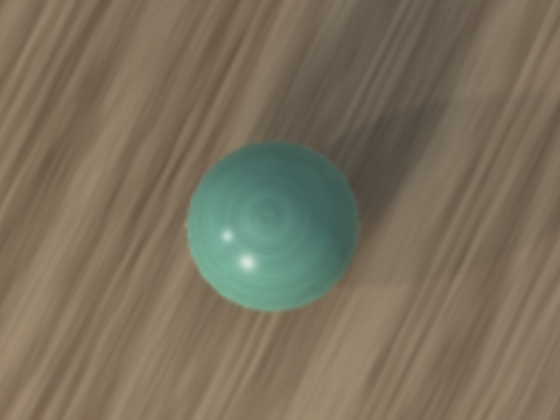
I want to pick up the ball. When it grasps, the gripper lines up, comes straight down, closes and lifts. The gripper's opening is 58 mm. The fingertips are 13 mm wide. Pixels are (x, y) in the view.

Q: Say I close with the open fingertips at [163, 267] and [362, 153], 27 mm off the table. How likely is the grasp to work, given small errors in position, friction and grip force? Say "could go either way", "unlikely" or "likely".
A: likely
